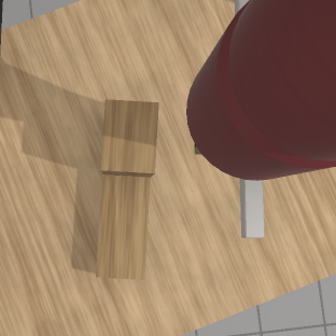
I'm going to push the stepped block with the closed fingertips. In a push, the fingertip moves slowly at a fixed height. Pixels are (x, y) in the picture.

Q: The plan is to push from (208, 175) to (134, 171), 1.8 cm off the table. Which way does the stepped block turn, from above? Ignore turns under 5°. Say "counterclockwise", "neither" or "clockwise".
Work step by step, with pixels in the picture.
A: In the picture, it goes mostly left.
The center of mass is at (126, 171).
The push's line passes through the center of mass.
Pushing left, through the center of mass, slides it with almost no turn.
Answer: neither
